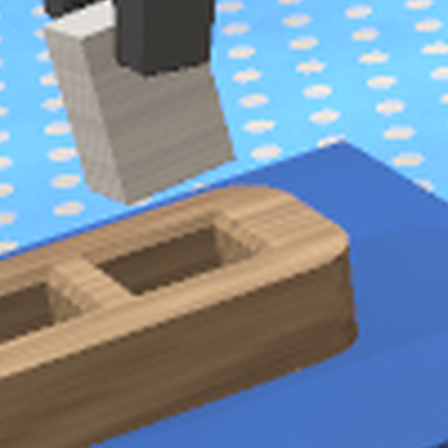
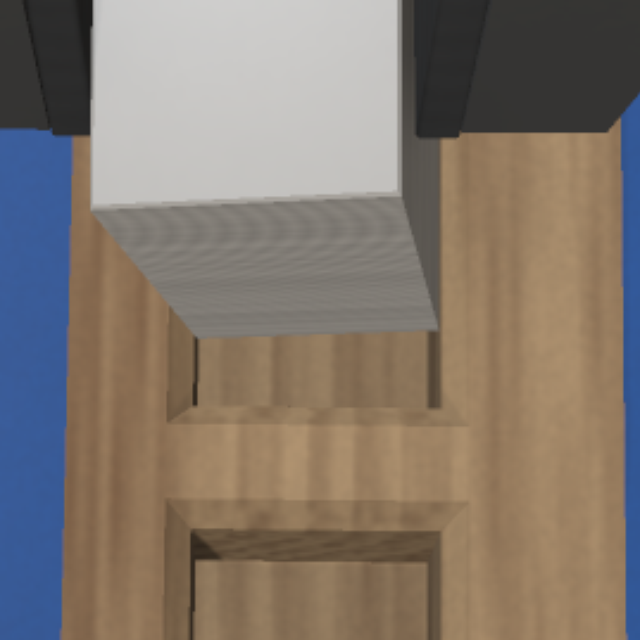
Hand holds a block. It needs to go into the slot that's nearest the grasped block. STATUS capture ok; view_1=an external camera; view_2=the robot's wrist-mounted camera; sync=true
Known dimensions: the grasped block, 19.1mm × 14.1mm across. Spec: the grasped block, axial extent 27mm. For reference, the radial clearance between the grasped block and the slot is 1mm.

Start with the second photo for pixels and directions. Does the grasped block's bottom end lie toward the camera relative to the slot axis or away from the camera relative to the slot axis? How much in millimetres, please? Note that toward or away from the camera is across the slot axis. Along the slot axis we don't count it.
Toward, 0.5 mm
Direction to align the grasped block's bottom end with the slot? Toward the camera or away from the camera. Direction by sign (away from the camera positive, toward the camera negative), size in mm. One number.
0.5
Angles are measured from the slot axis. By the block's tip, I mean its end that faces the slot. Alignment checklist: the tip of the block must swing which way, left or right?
left
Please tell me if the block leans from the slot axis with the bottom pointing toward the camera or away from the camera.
Away
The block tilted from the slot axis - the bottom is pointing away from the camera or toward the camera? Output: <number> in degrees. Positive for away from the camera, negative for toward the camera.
6
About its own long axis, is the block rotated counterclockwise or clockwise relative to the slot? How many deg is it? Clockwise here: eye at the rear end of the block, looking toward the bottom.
0°
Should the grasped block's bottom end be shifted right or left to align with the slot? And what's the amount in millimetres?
Right, 0.5 mm
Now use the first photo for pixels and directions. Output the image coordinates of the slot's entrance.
(176, 251)
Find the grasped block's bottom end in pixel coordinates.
(162, 175)
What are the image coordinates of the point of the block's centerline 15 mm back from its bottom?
(136, 83)
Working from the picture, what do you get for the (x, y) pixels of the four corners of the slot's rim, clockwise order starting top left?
(91, 255), (211, 214), (261, 248), (139, 290)
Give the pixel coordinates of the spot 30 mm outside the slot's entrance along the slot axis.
(153, 70)
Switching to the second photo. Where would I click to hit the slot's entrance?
(319, 242)
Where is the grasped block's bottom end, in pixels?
(317, 173)
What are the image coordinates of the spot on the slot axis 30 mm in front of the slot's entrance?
(341, 30)
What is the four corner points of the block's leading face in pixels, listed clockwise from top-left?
(199, 19), (439, 4), (439, 331), (197, 339)
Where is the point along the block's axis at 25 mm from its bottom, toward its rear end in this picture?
(251, 9)
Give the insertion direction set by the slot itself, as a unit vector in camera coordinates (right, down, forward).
[0.01, 0.12, 0.99]
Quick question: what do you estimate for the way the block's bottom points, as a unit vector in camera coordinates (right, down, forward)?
[0.17, 0.03, 0.98]
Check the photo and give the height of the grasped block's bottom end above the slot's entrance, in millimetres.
12.7 mm
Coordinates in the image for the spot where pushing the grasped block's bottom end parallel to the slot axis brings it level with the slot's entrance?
(310, 249)
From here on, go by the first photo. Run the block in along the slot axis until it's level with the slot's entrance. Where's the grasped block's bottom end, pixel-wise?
(172, 251)
